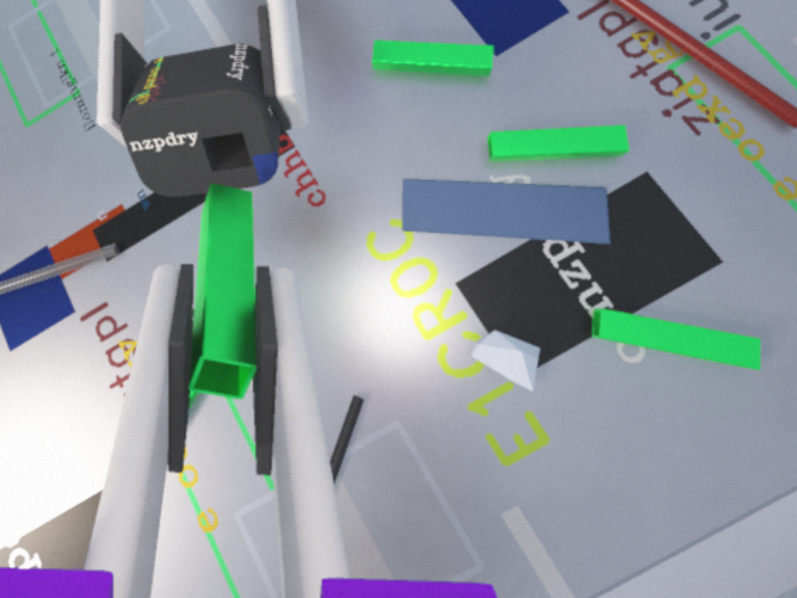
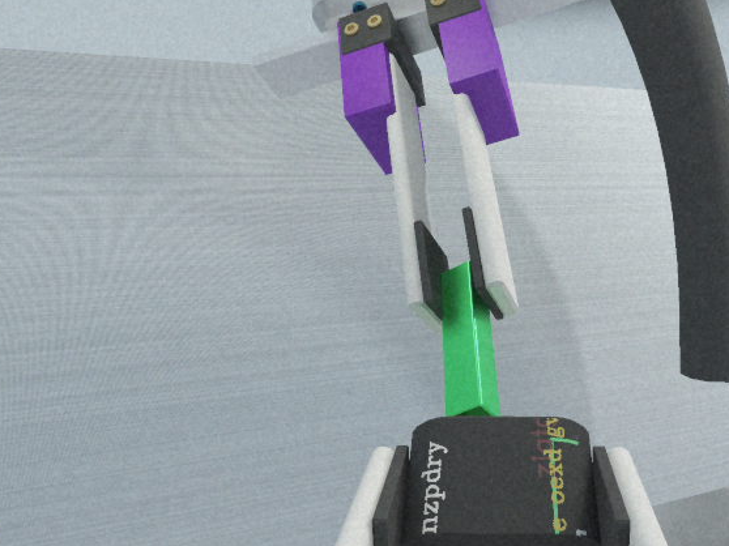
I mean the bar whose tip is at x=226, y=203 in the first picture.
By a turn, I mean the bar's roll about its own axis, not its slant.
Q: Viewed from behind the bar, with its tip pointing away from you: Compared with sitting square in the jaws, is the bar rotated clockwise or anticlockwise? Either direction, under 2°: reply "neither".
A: Clockwise

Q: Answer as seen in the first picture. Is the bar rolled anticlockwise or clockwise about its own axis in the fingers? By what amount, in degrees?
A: Clockwise, 13°

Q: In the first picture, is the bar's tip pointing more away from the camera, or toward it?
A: Away

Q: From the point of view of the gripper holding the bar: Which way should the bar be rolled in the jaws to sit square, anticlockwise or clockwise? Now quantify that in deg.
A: Anticlockwise, 13°

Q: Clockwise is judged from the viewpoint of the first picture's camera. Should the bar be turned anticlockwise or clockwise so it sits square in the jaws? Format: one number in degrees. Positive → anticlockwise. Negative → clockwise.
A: +13
